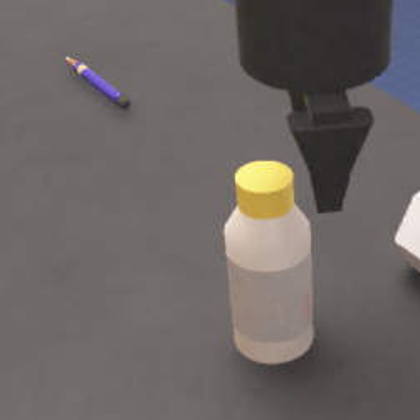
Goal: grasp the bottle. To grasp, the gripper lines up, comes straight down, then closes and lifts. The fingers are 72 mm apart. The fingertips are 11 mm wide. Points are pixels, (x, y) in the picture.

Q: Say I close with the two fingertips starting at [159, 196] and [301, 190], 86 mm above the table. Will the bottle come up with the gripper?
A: No.
